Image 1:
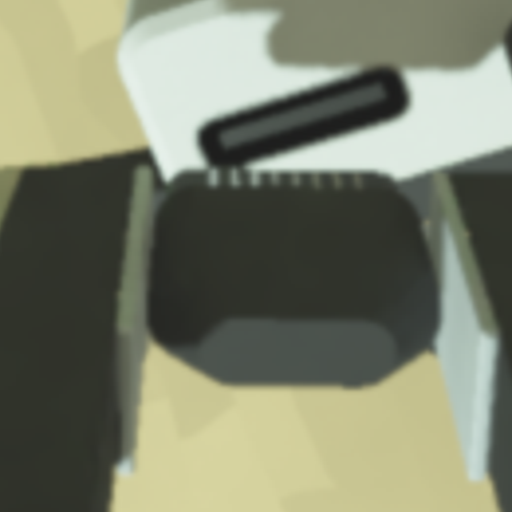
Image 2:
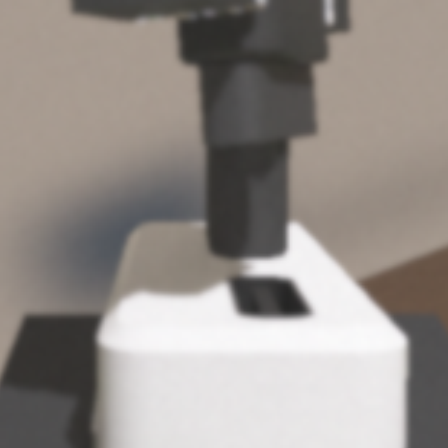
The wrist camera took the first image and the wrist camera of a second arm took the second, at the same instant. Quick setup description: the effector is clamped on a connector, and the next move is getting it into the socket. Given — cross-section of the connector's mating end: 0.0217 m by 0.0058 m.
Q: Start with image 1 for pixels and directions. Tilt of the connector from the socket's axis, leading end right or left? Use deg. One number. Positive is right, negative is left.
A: -1
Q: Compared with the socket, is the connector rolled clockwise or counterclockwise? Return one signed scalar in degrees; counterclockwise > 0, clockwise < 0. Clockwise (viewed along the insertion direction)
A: -20
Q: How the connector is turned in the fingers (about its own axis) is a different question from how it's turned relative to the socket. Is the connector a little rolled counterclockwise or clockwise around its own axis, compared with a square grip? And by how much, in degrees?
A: 0°
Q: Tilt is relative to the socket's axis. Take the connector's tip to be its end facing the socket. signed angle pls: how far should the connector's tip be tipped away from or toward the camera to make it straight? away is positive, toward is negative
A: -4°
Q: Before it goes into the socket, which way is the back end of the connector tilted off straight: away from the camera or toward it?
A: The back end is tilted 4° toward the camera.
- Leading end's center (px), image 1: [283, 196]
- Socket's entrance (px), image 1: [302, 119]
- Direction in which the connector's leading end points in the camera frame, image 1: [0.01, -0.32, 0.95]
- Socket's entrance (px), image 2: [266, 295]
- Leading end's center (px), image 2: [264, 140]
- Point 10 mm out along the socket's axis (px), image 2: [267, 189]
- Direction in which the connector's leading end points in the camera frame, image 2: [0.07, 1.00, 0.06]
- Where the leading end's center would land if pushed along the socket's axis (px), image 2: [263, 299]
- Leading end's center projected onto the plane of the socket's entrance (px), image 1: [279, 121]
